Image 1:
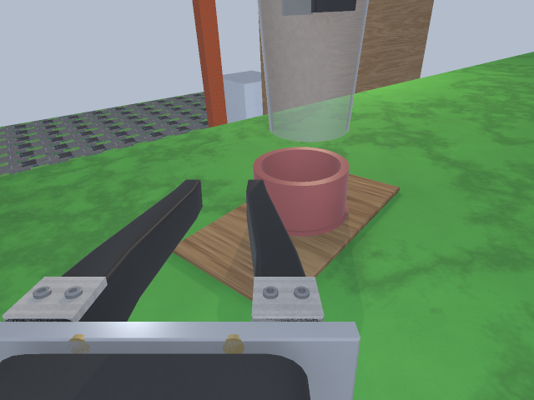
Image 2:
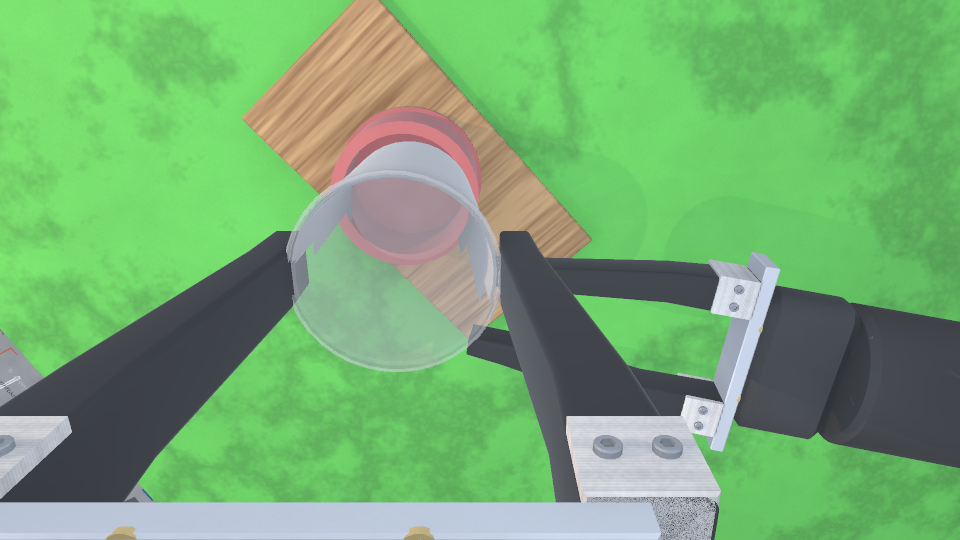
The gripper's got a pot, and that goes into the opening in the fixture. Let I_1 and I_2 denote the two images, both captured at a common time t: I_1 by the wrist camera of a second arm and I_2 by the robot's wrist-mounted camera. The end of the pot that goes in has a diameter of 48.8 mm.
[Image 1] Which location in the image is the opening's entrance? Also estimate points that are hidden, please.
(300, 164)
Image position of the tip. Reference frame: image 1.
(308, 127)
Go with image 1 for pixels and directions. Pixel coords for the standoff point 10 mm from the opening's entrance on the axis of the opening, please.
(300, 150)
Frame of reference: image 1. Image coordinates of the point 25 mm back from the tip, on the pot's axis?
(310, 86)
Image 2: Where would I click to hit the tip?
(410, 203)
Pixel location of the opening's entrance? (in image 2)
(404, 196)
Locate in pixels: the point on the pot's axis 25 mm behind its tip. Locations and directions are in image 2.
(406, 221)
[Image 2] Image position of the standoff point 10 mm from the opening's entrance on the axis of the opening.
(402, 202)
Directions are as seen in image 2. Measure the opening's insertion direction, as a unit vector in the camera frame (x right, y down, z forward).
[-0.02, -0.36, 0.93]
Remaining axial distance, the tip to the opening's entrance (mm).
26 mm
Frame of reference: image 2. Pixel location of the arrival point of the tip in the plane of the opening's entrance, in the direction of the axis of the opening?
(415, 187)
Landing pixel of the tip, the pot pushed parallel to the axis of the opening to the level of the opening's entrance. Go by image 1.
(307, 166)
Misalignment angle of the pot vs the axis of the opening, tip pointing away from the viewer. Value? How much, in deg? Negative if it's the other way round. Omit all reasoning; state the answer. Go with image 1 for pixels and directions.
1
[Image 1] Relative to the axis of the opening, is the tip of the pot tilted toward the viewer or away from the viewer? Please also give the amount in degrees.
Away, 1 deg
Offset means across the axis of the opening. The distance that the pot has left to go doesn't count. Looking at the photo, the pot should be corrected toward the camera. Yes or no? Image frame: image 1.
No
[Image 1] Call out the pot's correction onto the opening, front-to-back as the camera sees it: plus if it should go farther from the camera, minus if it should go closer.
+4 mm
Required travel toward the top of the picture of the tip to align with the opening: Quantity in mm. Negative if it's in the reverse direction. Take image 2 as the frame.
-4
